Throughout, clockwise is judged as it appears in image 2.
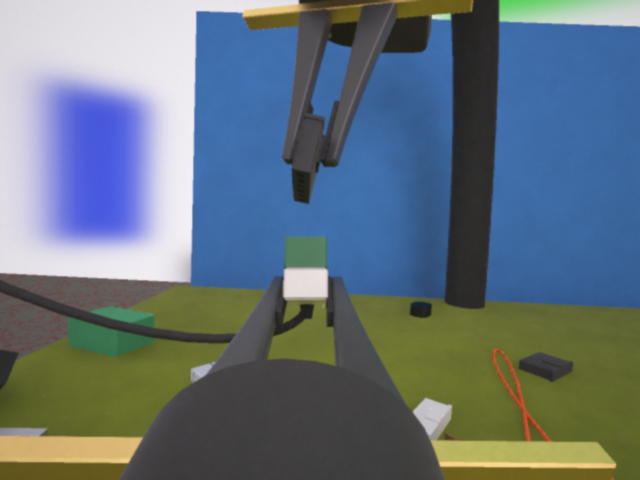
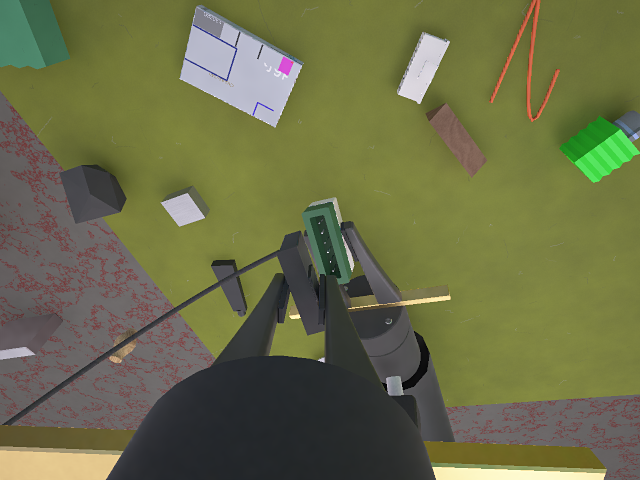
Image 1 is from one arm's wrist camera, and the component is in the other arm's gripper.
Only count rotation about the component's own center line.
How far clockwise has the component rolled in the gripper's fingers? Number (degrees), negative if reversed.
-20
